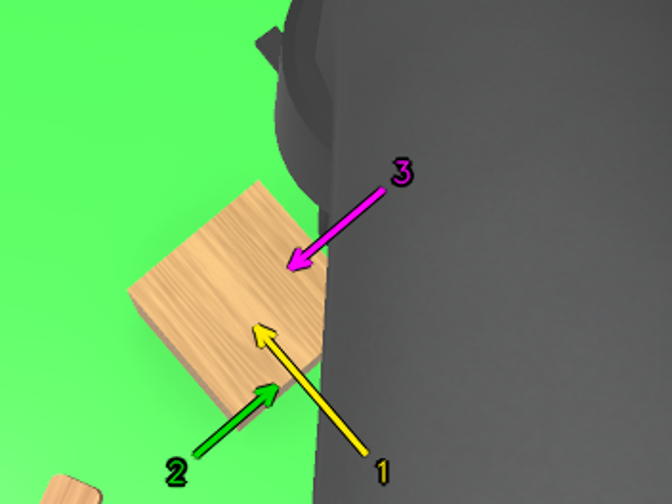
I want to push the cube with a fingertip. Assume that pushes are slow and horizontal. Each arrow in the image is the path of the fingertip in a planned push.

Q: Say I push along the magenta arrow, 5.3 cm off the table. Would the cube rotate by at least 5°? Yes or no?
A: No
